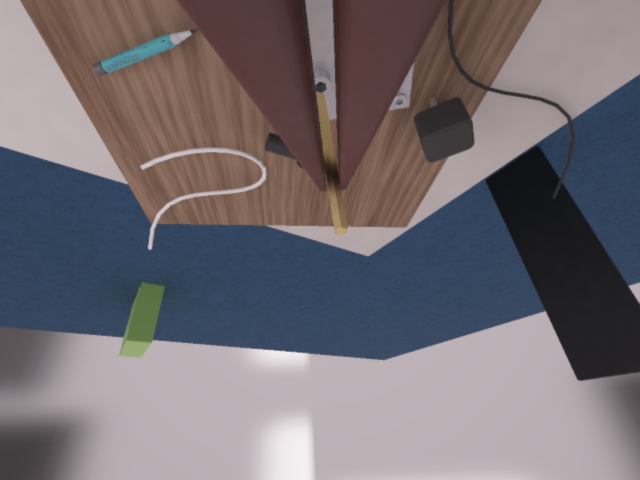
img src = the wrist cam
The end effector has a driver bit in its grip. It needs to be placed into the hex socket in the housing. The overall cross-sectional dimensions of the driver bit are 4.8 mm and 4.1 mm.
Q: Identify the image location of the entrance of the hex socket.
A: [320, 87]

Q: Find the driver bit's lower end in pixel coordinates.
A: [319, 96]

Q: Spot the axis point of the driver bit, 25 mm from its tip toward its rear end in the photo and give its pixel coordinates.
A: [326, 142]

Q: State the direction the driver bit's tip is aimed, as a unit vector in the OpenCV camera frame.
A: [-0.11, -0.88, 0.47]

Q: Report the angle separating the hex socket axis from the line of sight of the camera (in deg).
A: 32

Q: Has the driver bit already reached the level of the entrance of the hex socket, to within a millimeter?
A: no

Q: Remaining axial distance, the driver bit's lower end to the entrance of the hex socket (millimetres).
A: 11.6 mm

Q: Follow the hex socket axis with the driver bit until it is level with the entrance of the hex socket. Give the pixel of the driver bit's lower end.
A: [317, 80]

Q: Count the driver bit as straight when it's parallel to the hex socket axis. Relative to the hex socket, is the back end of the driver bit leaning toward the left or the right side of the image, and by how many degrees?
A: Toward the right side, 2 degrees

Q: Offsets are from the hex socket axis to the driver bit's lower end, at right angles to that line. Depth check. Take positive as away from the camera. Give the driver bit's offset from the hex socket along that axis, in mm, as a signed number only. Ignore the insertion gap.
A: -3.3

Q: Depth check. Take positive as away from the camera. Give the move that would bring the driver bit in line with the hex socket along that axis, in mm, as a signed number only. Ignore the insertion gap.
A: +3.3

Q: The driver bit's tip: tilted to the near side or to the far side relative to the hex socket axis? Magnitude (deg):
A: 5° to the near side

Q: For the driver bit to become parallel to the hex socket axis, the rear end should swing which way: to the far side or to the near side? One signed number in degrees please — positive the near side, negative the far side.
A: 5

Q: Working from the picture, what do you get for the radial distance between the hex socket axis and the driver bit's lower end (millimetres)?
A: 3.4
